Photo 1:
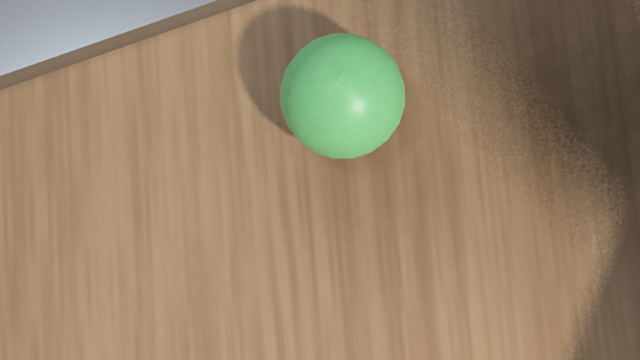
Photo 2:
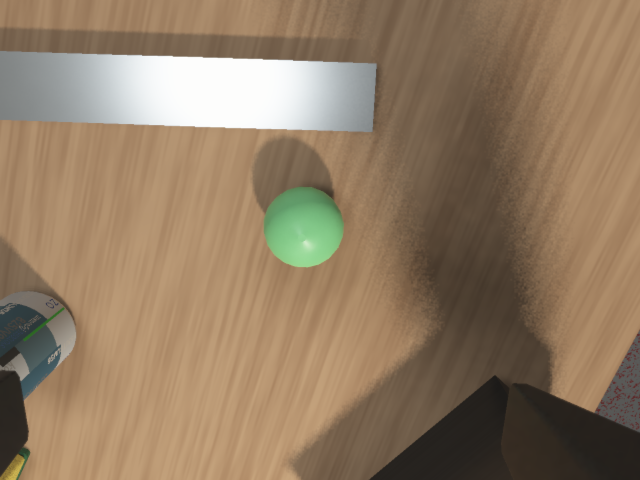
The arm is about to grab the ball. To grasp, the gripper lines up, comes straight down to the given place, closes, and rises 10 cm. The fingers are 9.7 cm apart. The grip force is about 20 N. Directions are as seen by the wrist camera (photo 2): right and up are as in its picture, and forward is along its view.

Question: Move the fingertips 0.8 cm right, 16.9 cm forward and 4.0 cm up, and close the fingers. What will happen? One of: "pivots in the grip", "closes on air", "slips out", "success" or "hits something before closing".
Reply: success

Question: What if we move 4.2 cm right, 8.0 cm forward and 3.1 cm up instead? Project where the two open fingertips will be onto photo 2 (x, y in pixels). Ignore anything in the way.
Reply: (273, 246) and (537, 253)

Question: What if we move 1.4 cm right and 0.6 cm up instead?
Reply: (94, 375) and (575, 387)

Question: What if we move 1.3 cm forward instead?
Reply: (58, 385) and (484, 396)

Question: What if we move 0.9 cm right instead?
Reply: (67, 404) and (547, 416)

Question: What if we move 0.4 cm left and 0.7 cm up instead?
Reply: (6, 372) and (487, 384)
